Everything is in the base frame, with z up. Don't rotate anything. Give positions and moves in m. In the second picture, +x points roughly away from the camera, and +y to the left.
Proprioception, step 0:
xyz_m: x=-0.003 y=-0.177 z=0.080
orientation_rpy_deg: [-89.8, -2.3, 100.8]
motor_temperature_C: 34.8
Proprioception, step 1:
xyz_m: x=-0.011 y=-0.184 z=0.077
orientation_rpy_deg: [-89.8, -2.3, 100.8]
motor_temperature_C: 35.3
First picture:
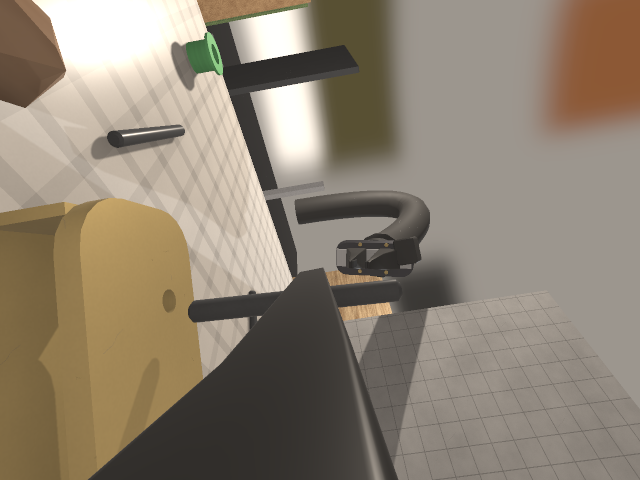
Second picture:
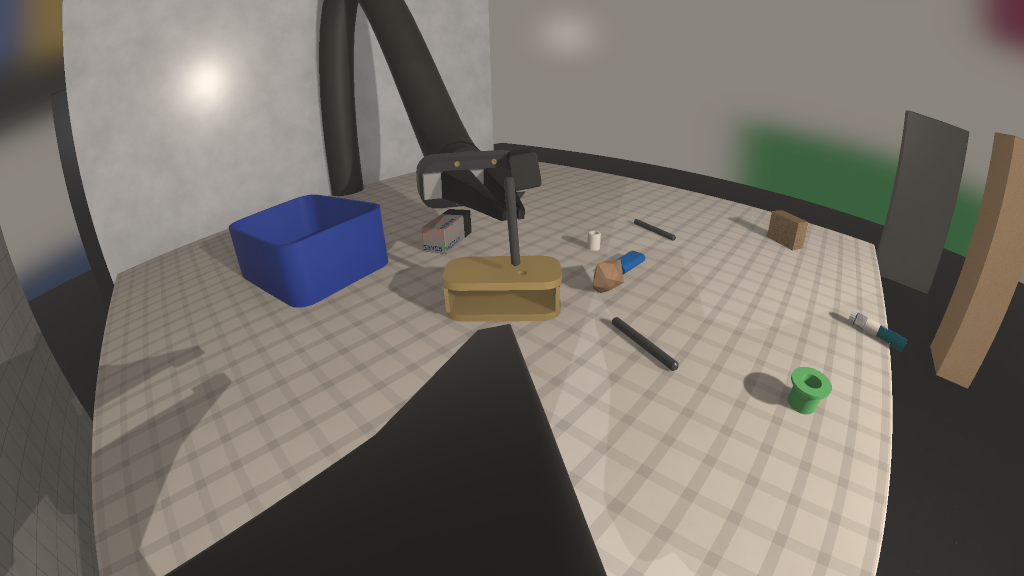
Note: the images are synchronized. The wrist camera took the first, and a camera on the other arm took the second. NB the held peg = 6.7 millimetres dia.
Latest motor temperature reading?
35.3 C
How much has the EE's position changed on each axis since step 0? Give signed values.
x=-0.008 y=-0.007 z=-0.003
